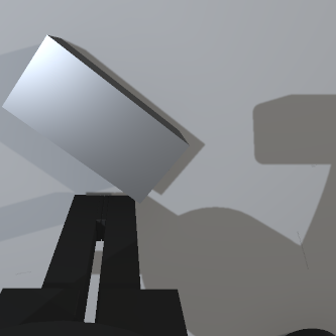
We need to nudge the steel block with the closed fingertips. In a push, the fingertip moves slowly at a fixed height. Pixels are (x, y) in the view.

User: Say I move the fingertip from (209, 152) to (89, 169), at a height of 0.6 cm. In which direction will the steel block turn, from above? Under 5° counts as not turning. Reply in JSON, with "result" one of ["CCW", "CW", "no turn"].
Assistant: {"result": "CW"}
